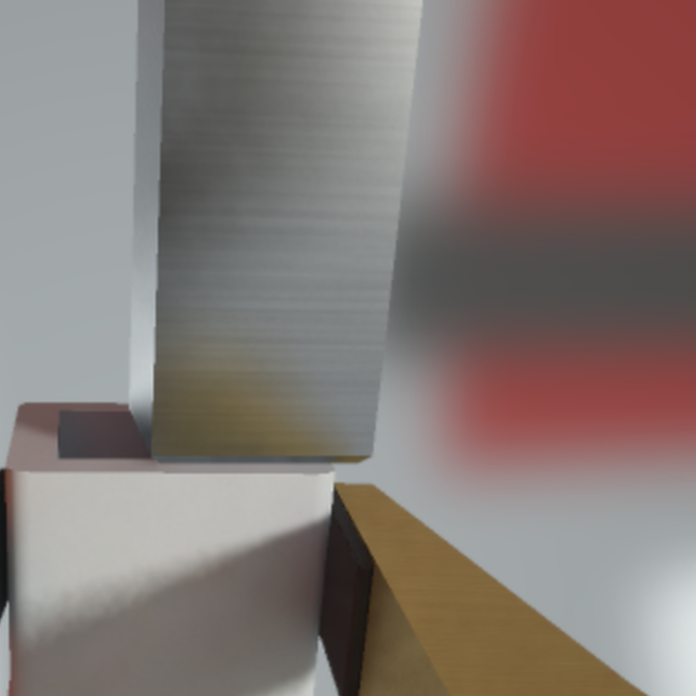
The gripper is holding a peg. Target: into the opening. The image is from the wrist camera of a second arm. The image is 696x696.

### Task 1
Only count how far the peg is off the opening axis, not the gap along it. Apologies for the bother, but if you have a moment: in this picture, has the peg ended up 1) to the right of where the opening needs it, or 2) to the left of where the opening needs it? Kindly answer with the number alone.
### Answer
1
